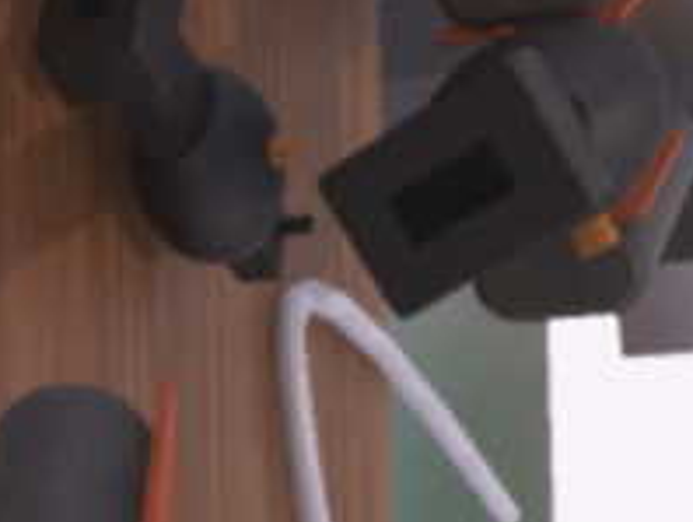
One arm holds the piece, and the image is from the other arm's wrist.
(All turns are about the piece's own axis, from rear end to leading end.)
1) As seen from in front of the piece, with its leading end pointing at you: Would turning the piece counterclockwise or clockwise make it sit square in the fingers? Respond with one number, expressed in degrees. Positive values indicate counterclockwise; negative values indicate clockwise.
-25
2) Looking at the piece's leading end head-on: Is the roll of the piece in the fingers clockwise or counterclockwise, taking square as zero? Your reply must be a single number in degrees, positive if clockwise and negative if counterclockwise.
-25
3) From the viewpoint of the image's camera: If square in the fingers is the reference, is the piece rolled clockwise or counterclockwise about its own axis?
Counterclockwise
